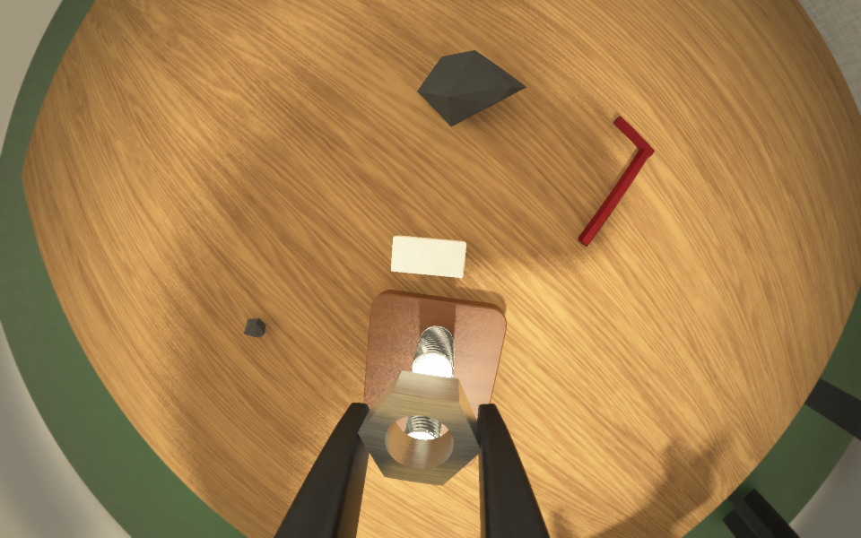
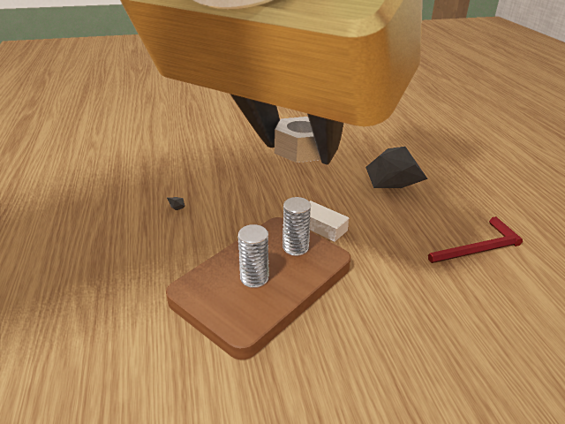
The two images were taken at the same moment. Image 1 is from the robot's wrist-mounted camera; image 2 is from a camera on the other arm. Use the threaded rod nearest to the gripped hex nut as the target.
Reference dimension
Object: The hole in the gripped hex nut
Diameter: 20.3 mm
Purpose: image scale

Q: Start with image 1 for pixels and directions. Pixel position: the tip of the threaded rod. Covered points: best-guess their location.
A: (432, 371)
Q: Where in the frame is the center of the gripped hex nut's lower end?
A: (424, 415)
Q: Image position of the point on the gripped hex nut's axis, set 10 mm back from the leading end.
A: (421, 431)
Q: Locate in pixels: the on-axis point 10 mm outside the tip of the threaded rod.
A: (430, 381)
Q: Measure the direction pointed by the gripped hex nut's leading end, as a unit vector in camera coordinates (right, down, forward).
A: [0.08, -0.07, 0.99]
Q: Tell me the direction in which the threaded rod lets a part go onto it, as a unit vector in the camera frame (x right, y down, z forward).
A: [0.09, -0.12, 0.99]
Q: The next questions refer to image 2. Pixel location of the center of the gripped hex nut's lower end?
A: (300, 150)
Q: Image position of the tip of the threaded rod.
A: (297, 204)
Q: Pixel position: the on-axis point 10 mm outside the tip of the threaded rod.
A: (297, 192)
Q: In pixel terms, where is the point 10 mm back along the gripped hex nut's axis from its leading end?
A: (301, 136)
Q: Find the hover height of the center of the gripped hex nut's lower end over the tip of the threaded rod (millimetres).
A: 40.9
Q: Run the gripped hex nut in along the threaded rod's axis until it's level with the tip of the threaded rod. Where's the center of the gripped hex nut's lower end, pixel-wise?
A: (299, 202)
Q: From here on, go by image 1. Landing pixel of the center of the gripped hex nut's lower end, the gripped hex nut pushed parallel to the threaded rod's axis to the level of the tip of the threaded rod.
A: (432, 366)
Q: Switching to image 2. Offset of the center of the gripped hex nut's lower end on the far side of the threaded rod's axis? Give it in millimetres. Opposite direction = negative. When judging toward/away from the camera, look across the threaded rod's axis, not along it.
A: 2.3
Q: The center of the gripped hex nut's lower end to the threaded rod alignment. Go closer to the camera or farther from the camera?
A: Closer
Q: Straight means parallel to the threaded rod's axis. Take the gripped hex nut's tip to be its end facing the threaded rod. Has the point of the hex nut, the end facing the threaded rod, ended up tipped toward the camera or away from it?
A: Toward the camera
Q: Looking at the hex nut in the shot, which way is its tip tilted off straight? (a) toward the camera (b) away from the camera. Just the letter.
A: a
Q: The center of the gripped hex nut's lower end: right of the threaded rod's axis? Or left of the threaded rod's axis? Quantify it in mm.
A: 1.3 mm right
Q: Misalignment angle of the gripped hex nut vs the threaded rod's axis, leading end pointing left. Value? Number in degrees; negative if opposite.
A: 2
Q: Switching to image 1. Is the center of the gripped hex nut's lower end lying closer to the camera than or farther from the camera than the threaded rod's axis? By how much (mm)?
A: 2.6 mm closer
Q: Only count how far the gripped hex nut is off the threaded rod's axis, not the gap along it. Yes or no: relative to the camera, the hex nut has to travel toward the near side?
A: No
